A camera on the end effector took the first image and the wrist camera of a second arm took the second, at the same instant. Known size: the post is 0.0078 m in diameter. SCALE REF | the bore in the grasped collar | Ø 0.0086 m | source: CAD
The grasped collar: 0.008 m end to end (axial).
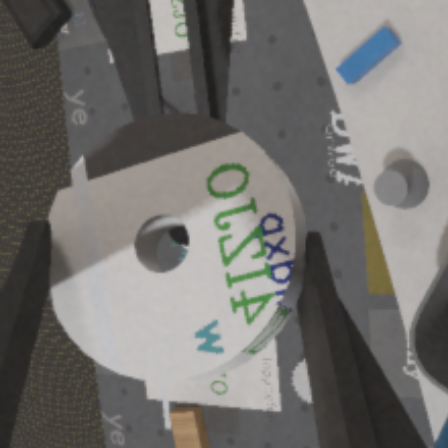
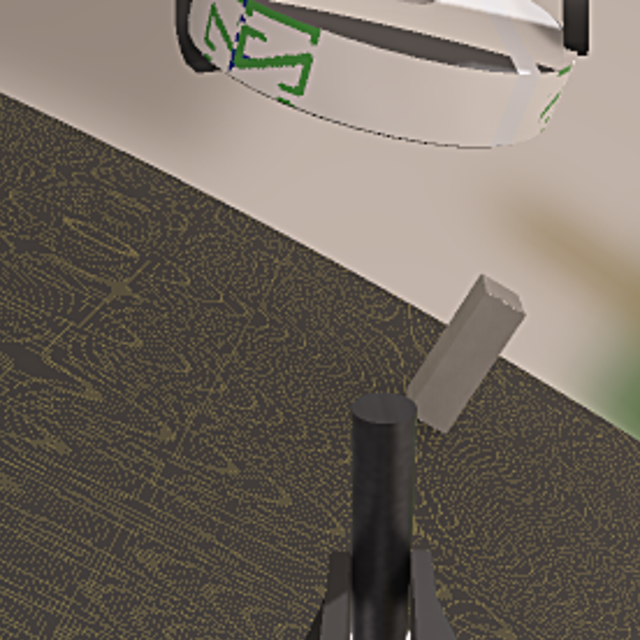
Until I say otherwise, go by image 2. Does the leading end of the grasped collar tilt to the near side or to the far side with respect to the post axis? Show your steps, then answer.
If it were straight, the grasped collar would be seen about 83° from end-on
It's seen about 70° from end-on
Its back end leans 83 - 70 = 13° to the near side, so its leading end points to the far side
Answer: far side

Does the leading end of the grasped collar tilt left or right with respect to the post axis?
left

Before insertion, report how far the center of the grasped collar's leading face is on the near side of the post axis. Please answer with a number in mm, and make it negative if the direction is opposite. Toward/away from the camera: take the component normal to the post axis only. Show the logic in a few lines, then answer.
Leading end at [372, 56], post at [384, 407]
Gap along the axis ≈ 40.5 mm
Pushed straight on, it lands at [368, 391]
Its miss has a component of 15.4 px to the far side
Scale that way ≈ 3.84 px/mm
Offset = 15.4 / 3.84 = 4.0 mm
Answer: -4.0

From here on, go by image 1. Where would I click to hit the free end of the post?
[186, 226]

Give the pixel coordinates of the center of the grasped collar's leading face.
[182, 252]

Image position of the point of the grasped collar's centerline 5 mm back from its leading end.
[170, 247]

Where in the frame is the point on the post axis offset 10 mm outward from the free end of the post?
[182, 226]

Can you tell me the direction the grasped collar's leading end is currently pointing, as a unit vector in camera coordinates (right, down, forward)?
[0.37, 0.13, 0.92]

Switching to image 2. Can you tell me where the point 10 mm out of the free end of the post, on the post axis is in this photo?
[386, 330]

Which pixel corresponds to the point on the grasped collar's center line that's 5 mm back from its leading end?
[386, 15]

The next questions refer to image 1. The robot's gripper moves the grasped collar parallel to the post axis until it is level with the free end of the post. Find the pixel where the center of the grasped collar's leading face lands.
[198, 245]
